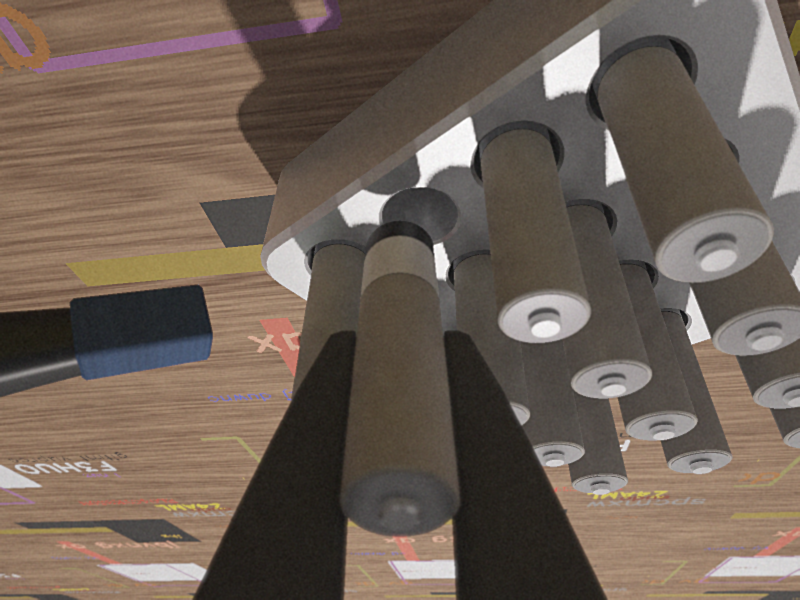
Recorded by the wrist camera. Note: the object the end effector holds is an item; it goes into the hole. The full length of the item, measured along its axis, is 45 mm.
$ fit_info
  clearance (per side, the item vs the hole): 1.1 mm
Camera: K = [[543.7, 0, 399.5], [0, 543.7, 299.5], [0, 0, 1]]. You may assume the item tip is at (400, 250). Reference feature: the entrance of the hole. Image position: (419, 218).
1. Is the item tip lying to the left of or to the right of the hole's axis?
left
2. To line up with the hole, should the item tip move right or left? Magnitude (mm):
right, 3 mm
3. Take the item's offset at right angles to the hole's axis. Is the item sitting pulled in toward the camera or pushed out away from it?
Pulled in toward the camera, 2 mm.
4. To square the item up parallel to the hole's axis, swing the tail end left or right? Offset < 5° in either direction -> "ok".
ok
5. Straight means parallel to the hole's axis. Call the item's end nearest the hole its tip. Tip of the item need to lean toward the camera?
Yes
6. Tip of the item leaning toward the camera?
No
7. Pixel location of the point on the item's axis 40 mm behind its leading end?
(400, 468)
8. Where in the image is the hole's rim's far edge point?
(418, 245)
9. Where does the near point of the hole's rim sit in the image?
(420, 189)
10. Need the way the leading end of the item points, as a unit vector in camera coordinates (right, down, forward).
[0.00, -0.58, 0.81]
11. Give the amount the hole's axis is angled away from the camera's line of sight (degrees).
44°
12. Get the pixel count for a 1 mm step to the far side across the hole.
4.4
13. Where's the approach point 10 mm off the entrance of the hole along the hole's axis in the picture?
(419, 263)
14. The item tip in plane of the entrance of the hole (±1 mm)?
no
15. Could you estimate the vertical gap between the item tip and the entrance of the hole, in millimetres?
9 mm
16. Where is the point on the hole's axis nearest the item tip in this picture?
(419, 259)
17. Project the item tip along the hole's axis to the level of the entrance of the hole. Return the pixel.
(401, 209)
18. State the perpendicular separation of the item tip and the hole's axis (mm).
4 mm
